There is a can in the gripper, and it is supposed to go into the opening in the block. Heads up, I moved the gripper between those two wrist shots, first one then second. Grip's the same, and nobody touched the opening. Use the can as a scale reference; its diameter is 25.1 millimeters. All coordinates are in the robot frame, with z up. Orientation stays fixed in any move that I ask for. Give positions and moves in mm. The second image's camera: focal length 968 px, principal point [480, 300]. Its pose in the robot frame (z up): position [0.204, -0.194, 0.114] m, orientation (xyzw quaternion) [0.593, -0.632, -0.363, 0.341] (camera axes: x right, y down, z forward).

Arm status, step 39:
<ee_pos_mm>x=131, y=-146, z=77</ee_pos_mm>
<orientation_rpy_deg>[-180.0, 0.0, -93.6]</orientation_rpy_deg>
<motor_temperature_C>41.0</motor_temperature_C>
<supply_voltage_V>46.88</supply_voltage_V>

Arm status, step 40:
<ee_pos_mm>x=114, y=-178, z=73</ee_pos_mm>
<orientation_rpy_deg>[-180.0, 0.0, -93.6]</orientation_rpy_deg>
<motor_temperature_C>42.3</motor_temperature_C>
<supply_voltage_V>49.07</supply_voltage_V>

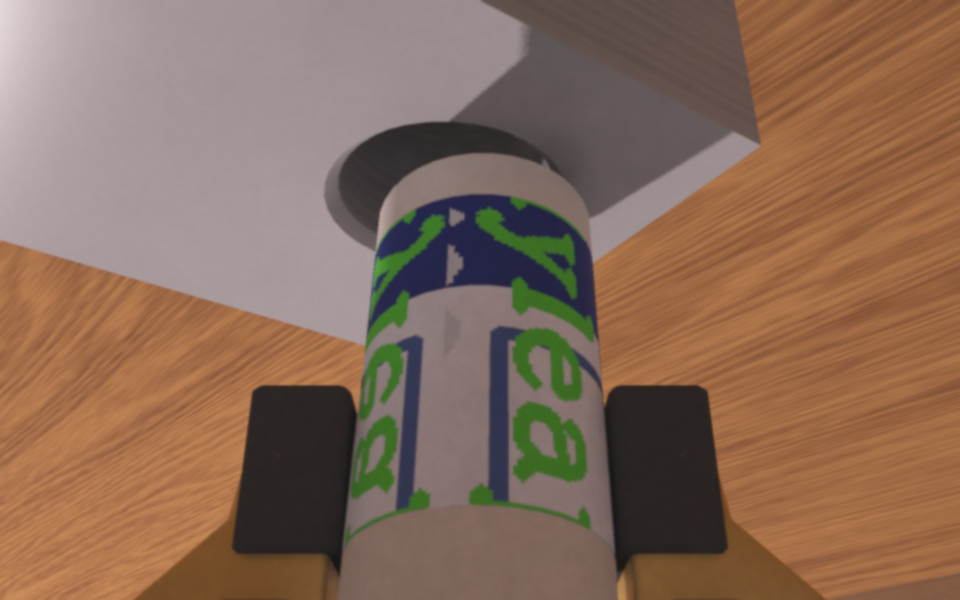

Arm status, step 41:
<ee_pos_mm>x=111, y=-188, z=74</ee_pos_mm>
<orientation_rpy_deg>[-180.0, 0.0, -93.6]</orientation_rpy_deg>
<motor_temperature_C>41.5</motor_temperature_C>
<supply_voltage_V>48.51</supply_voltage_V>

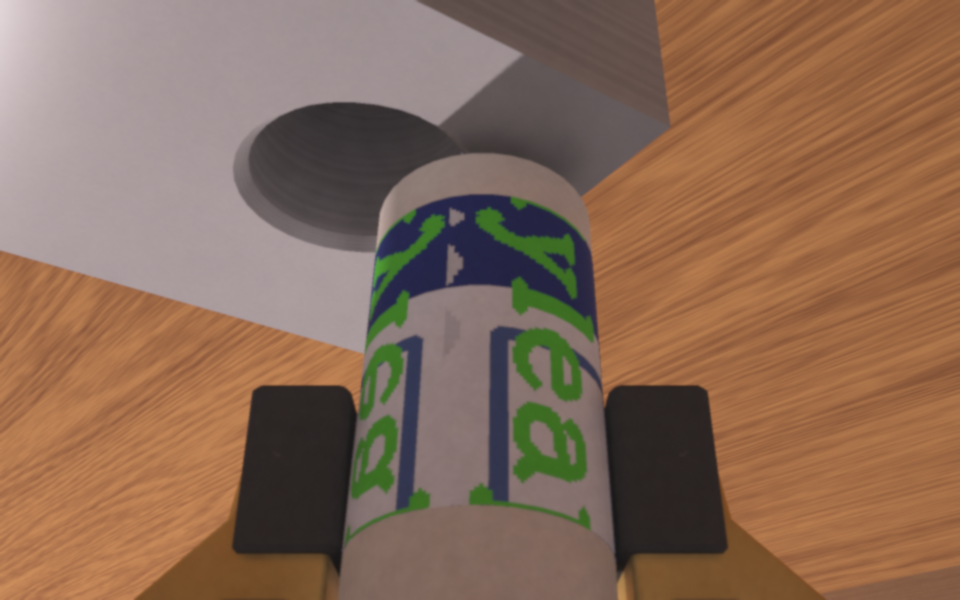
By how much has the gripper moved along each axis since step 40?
x=-3, y=-10, z=1
